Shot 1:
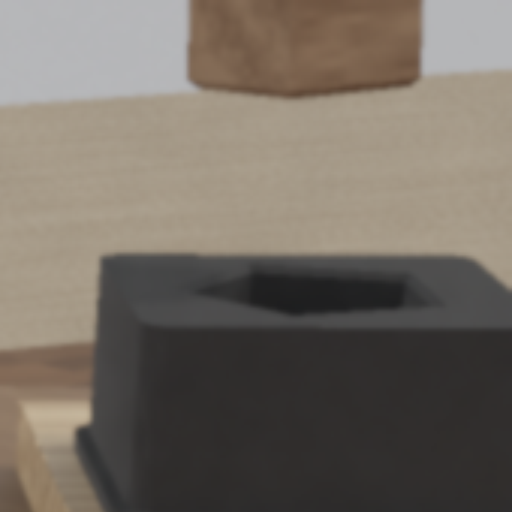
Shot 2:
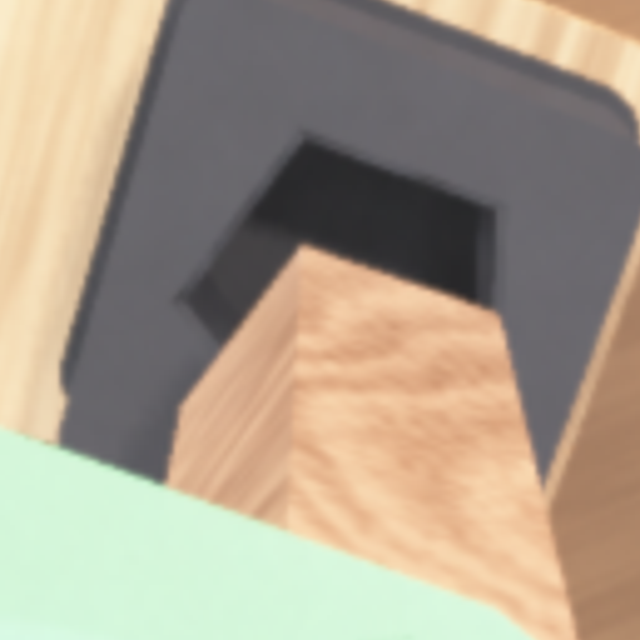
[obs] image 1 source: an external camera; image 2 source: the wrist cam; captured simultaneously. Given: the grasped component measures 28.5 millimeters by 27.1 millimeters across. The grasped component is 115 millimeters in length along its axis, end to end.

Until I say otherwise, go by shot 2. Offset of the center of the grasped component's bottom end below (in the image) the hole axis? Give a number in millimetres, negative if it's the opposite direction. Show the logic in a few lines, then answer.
Leading end at (357, 404), hole at (358, 307)
Gap along the axis ≈ 26.5 mm
Pushed straight in, it lands at (349, 333)
Its miss has a component of 25.8 px toward the bottom of the picture
Scale that way ≈ 10.01 px/mm
Offset = 25.8 / 10.01 = 2.6 mm
Answer: 2.6

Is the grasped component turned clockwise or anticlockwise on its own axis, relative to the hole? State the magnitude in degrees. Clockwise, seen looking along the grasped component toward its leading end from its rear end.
0°

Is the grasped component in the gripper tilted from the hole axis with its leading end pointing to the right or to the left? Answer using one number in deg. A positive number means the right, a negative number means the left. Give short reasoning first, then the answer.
Leading end at (357, 404)
30 mm back along its center line: (361, 529)
If it were straight, that would be at (369, 510)
The difference has a component of 9.3 px to the left
At about 13.32 px/mm, that's 9.3 / 13.32 = 0.7 mm
Its rear end leans asin(0.7 / 30) = 1° that way, so its leading end points to the right
Answer: 1

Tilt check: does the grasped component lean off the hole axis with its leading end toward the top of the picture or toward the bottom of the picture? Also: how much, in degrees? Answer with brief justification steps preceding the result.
Leading end at (357, 404)
30 mm back along its center line: (361, 529)
If it were straight, that would be at (369, 510)
The difference has a component of 18.6 px toward the bottom of the picture
At about 12.6 px/mm, that's 18.6 / 12.6 = 1.5 mm
Its rear end leans asin(1.5 / 30) = 3° that way, so its leading end points toward the top of the picture
Answer: up, 3°
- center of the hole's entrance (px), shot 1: (313, 289)
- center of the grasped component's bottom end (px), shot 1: (307, 83)
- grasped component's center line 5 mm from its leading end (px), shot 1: (308, 43)
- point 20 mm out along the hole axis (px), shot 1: (326, 134)
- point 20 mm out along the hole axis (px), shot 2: (364, 357)
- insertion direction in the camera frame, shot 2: [-0.19, -0.38, 0.90]
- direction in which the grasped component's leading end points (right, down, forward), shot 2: [-0.17, -0.43, 0.89]
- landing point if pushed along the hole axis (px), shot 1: (291, 288)

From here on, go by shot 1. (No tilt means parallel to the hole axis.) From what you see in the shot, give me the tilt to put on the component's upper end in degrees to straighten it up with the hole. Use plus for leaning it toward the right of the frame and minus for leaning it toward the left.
3°

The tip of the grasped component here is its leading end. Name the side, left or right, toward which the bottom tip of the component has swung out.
right
